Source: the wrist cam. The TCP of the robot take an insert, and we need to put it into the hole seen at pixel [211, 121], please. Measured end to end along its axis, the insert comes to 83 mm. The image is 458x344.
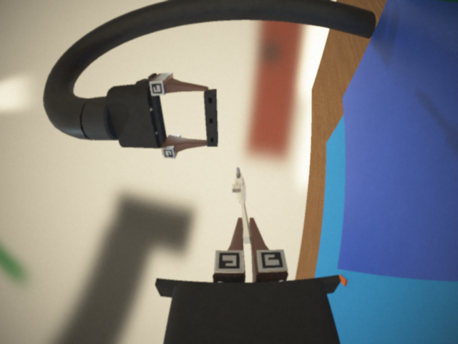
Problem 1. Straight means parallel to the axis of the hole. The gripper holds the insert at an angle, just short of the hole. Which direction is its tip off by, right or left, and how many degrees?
Left, 4 degrees
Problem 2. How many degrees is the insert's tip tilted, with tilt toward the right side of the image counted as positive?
-4°
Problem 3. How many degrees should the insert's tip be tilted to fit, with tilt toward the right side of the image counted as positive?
4°
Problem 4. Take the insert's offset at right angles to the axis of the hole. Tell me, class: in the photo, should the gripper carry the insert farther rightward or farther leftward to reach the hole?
It should carry it farther leftward.
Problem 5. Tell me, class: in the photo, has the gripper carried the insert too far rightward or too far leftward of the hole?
It has carried it too far rightward.
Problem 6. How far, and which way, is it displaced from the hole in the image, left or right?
31.9 mm right
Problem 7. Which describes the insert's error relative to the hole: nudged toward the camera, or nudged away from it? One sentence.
It's nudged away from the camera.
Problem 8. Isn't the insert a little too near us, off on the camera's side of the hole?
No
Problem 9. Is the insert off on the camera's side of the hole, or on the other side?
the other side
